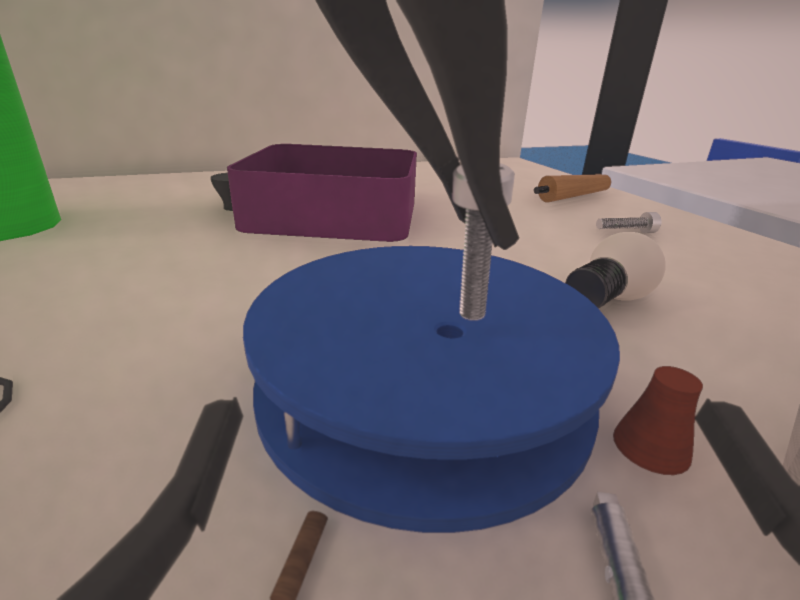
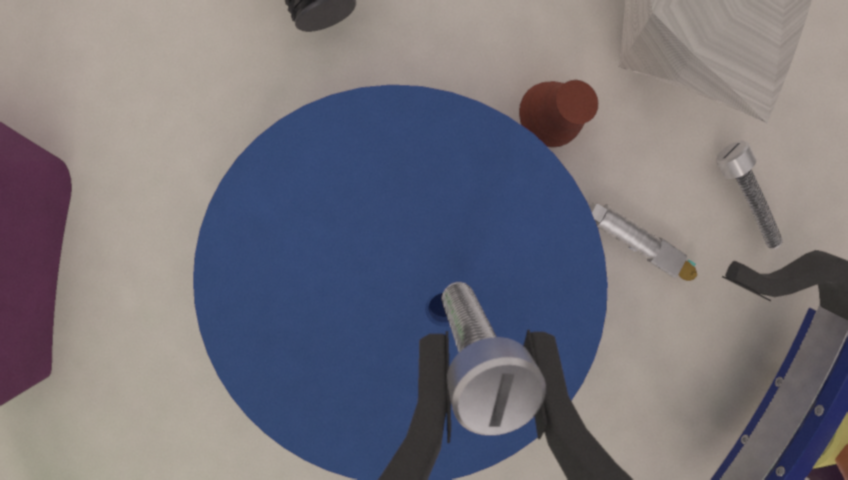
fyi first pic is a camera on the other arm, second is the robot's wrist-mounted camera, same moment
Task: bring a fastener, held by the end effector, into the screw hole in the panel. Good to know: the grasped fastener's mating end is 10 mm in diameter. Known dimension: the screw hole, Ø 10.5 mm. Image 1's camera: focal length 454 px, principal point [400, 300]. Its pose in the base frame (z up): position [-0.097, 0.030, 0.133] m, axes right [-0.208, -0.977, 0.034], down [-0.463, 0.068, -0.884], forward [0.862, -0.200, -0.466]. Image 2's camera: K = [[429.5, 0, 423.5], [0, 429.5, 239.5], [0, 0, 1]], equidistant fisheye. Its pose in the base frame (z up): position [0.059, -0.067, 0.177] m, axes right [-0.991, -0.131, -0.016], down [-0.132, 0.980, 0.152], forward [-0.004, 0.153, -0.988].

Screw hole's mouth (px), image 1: [450, 329]
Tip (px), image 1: [472, 313]
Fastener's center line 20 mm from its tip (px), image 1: [476, 268]
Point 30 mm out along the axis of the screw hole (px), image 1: [457, 259]
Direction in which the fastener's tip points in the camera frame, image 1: [0.03, 0.82, 0.57]
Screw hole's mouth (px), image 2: [444, 308]
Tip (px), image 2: [457, 296]
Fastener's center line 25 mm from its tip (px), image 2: [472, 331]
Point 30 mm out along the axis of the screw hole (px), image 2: [447, 343]
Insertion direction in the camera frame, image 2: [0.02, -0.15, 0.99]
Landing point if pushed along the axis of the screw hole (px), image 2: [456, 289]
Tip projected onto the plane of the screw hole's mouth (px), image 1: [470, 332]
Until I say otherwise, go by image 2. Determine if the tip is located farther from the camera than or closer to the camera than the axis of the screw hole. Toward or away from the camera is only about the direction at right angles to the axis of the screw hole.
Closer
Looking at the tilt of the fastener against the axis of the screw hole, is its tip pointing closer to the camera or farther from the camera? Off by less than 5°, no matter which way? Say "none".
Closer
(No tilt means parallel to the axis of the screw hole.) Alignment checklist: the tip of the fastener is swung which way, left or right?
left
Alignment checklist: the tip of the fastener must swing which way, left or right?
right
